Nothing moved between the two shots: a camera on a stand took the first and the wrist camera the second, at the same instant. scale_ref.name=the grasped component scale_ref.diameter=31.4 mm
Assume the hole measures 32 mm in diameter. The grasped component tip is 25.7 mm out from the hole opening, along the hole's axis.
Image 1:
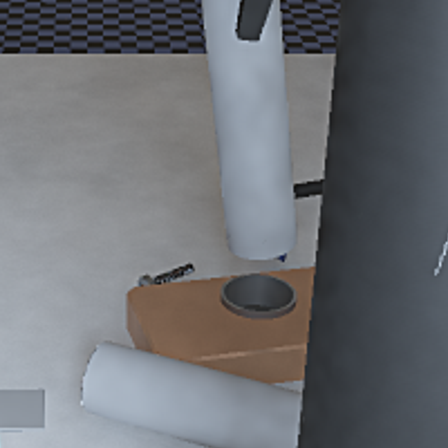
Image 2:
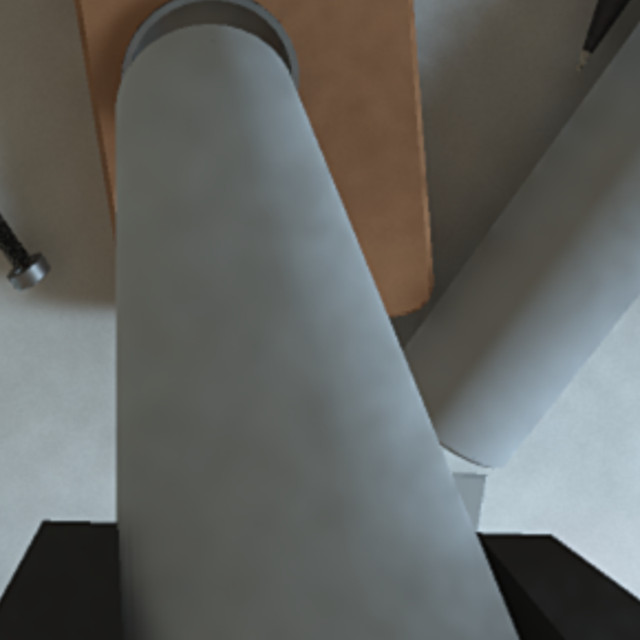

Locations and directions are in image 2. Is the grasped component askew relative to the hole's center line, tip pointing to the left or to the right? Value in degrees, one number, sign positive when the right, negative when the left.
-1
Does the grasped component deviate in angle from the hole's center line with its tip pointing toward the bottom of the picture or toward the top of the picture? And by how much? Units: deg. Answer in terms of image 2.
8 degrees up
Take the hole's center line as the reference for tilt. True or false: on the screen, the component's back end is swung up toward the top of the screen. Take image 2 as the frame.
False
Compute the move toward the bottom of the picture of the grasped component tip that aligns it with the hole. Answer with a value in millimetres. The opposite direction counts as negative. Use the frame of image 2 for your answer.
0.3
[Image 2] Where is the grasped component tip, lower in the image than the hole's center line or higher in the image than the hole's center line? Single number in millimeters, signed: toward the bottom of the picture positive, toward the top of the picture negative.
-0.3
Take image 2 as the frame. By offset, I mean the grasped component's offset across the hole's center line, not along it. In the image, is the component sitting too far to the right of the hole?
No
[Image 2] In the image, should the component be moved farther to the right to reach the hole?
Yes
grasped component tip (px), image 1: (262,241)
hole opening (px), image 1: (258,292)
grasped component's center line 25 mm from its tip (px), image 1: (257,192)
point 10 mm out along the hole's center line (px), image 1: (260,273)
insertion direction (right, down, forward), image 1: [0.00, 0.86, 0.51]
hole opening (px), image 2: (210,81)
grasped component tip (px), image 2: (205,111)
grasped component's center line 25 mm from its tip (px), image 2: (217,172)
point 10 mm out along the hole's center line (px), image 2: (213,93)
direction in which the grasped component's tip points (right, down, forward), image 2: [0.00, -0.45, 0.89]
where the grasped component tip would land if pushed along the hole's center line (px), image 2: (198,80)
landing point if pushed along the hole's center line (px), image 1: (258,290)
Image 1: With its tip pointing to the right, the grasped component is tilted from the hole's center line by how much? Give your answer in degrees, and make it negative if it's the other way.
8
